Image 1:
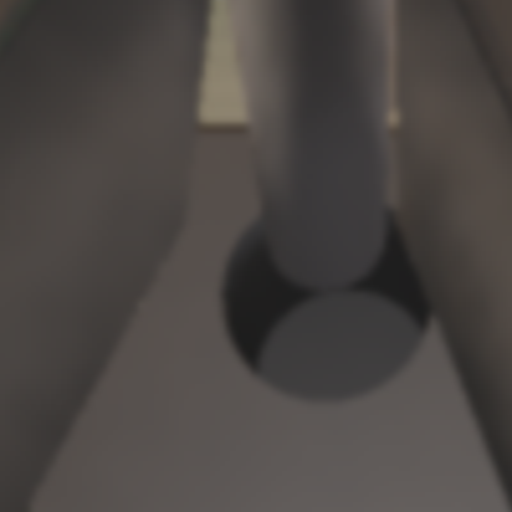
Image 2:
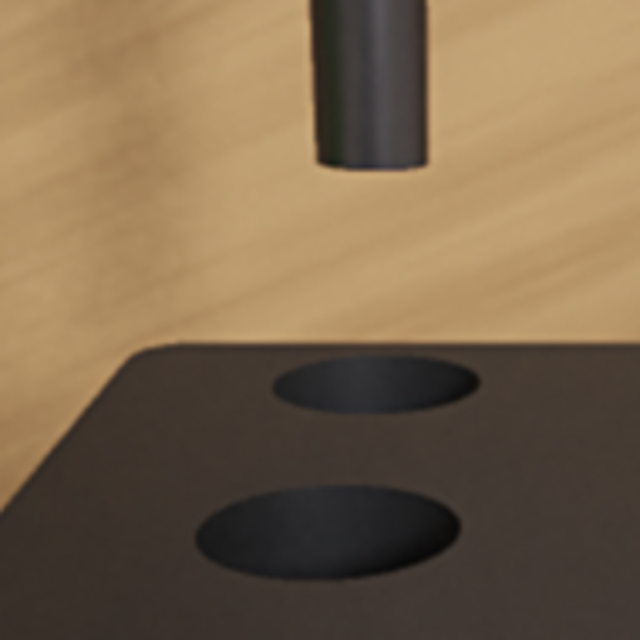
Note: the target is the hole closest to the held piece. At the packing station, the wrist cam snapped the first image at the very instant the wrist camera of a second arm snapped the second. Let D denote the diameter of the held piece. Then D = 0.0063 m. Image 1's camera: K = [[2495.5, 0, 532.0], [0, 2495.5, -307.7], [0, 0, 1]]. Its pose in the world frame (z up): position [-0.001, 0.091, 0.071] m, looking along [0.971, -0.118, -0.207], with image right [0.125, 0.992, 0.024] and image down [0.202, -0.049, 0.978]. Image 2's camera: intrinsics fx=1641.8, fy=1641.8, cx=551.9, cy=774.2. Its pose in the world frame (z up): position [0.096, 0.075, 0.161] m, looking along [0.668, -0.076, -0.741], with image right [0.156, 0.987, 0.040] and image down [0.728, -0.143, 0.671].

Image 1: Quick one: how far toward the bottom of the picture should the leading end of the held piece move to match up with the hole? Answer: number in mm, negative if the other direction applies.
0.9
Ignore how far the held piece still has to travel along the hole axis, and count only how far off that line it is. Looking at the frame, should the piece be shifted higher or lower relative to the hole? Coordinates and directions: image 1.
Lower
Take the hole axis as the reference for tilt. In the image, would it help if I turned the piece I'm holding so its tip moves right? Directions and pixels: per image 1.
Yes
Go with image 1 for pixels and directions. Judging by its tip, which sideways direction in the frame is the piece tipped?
Left
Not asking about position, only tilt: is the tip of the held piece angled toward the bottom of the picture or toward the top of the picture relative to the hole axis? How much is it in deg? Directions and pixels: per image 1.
0°
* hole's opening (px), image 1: [328, 293]
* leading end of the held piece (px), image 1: [325, 230]
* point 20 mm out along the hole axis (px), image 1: [311, 213]
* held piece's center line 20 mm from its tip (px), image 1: [319, 134]
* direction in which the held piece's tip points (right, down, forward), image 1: [-0.06, 0.41, 0.91]
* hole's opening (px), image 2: [376, 383]
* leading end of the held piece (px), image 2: [372, 162]
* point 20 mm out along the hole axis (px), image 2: [356, 1]
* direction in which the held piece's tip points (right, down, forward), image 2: [-0.03, 0.87, 0.49]
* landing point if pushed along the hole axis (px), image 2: [383, 378]
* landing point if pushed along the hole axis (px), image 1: [334, 276]
